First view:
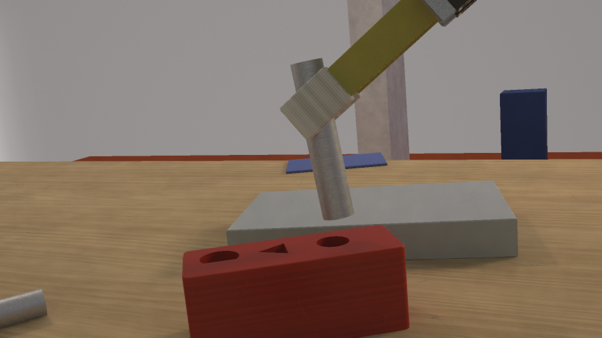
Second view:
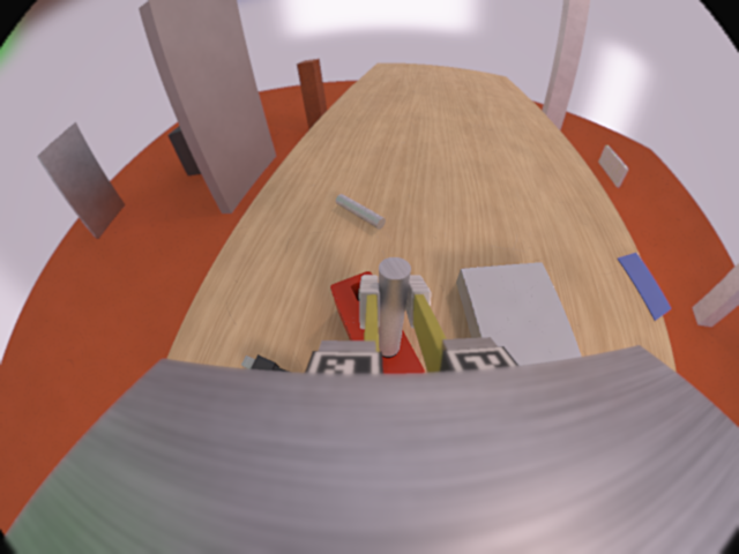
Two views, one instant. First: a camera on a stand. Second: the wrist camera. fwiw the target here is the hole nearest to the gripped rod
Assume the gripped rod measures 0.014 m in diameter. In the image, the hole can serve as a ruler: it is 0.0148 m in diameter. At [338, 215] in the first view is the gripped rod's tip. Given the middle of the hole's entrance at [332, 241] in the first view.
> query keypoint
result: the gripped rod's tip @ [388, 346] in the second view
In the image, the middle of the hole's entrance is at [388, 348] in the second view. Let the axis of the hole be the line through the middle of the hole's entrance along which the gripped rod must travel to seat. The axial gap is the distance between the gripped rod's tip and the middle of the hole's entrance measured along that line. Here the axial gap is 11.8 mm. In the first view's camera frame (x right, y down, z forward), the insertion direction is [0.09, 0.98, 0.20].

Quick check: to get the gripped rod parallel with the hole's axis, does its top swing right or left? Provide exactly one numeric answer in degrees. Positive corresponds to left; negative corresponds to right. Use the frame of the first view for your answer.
-7
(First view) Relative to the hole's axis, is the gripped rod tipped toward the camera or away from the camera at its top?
Away
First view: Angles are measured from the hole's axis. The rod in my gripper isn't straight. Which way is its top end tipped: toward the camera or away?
Away from the camera.
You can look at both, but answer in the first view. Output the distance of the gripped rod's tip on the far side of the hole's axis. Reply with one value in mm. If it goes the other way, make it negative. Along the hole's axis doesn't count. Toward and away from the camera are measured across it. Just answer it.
-0.7
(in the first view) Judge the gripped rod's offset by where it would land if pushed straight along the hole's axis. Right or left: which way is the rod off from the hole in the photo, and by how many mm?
Right, 3.5 mm
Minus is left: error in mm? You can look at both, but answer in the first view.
3.5 mm
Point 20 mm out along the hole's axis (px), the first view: [329, 198]
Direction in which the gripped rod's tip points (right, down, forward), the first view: [0.21, 0.97, 0.13]
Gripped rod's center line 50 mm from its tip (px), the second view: [392, 295]
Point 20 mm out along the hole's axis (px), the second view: [388, 336]
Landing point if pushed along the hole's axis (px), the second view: [388, 352]
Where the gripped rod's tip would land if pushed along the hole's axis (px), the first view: [340, 241]
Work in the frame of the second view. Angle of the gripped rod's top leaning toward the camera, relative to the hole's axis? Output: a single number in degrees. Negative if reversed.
-8
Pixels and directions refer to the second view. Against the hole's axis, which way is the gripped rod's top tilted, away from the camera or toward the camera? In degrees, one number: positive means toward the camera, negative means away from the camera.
-8
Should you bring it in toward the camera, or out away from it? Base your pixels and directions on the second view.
Out away from it
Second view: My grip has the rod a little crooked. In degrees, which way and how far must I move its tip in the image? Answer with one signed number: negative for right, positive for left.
-2°
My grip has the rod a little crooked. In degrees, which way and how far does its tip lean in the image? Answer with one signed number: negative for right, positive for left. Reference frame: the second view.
2°
